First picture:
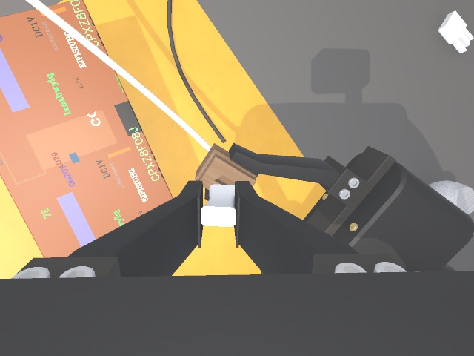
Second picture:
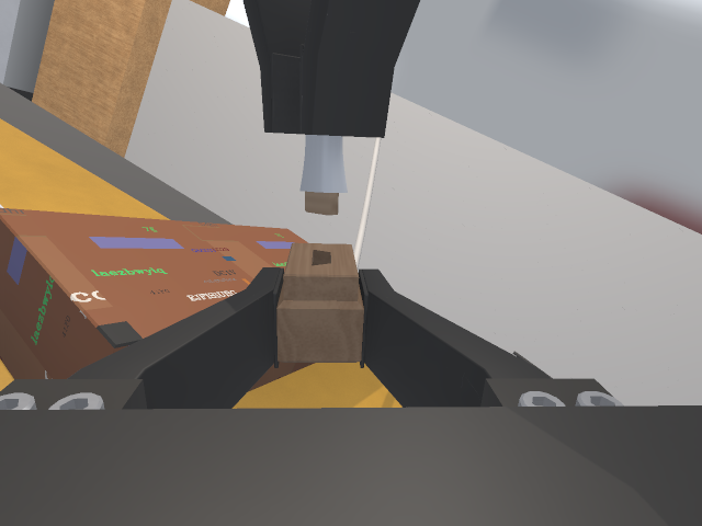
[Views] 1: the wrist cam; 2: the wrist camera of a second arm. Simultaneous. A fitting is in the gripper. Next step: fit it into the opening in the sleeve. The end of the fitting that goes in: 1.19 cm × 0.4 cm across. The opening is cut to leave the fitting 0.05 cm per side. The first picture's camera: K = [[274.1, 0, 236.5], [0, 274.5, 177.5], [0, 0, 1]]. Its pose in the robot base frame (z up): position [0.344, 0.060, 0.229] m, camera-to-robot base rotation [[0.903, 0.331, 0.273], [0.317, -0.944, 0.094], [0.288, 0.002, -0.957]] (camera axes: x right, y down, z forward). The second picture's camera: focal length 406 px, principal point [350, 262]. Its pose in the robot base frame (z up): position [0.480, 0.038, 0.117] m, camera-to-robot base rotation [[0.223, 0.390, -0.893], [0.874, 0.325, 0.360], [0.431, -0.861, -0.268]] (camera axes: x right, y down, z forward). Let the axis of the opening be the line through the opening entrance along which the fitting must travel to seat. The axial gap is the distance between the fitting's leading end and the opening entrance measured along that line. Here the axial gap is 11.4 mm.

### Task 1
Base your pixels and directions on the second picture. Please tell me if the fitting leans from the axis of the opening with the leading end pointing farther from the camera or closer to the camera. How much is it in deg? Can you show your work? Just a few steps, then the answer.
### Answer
Leading end at [322, 213]
10 mm back along its center line: [323, 174]
If it were straight, that would be at [323, 174]
The difference has a component of 0.7 px farther from the camera
At about 0.51 px/mm, that's 0.7 / 0.51 = 1.4 mm
Its tail end leans asin(1.4 / 10) = 8° that way, so its leading end points closer to the camera
Answer: Closer, 8°

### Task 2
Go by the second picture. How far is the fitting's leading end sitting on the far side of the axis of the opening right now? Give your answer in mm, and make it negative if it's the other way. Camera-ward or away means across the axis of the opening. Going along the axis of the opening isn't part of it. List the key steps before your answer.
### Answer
The second picture: leading end at [322, 213], opening at [321, 257]
The first picture: leading end at [224, 188], opening at [227, 182]
Let g be the gap along the axis, d the offset away from the second picture's camera, and s the offset to the right in the second picture
s ≈ 0.1 mm
In the second picture it looks 11.5 mm out along the axis: 0.95 g + 0.32 d = 11.5
In the first picture it looks -1.7 mm across the axis (right is positive): -0.76 d + 0.65 s = -1.7
Solving: g = 11.3 mm, d = 2.3 mm
Answer: 2.3

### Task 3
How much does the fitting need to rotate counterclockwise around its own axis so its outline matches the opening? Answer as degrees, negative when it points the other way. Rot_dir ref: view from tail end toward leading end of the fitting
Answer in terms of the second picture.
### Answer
-32

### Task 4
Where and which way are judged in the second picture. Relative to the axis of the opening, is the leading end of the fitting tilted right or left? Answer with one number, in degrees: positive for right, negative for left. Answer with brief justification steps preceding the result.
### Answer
Leading end at [322, 213]
10 mm back along its center line: [323, 174]
If it were straight, that would be at [323, 174]
The difference has a component of 0.4 px left
At about 3.92 px/mm, that's 0.4 / 3.92 = 0.1 mm
Its tail end leans asin(0.1 / 10) = 1° that way, so its leading end points right
Answer: 1

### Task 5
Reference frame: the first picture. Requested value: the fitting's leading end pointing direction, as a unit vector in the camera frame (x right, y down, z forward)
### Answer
[0.03, -0.29, 0.96]

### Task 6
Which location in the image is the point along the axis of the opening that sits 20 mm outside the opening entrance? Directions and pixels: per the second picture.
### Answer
[323, 181]

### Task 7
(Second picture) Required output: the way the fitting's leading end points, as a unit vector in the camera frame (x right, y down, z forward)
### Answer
[-0.02, 0.98, 0.20]

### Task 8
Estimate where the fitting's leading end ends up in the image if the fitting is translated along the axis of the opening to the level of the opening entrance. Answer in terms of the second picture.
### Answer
[322, 254]

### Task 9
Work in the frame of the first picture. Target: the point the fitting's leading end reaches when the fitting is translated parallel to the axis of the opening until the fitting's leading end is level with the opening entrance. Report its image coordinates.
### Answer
[223, 180]

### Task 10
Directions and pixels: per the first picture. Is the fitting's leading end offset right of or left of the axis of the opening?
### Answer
Left
